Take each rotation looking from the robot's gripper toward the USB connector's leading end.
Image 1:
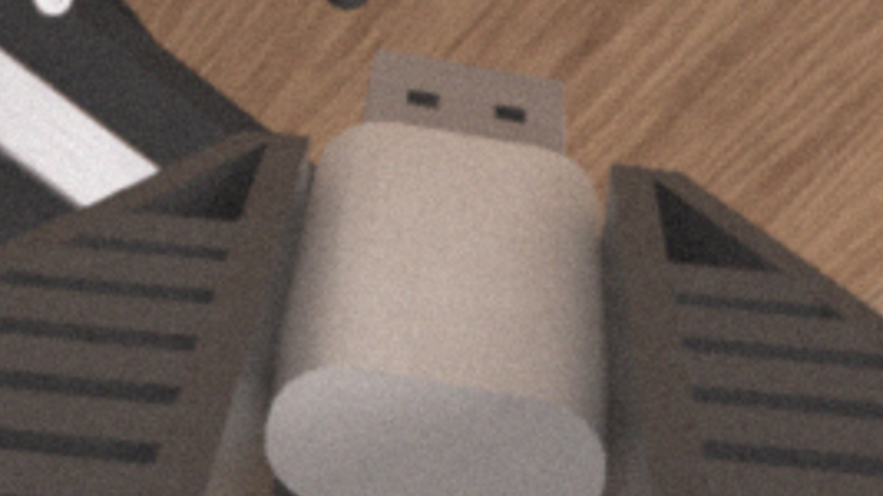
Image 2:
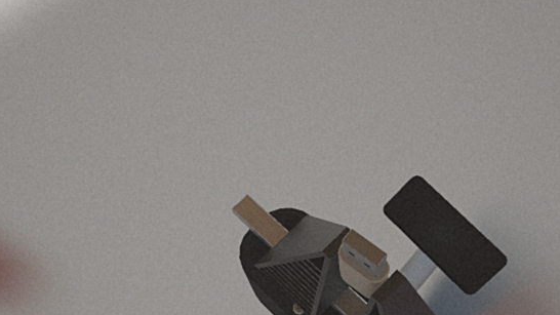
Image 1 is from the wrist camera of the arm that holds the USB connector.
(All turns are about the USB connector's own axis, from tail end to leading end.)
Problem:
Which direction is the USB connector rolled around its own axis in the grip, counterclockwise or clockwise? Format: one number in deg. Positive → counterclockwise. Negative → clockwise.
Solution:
-5.2
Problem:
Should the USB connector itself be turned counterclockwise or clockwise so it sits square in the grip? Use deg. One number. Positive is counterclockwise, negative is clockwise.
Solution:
5.2
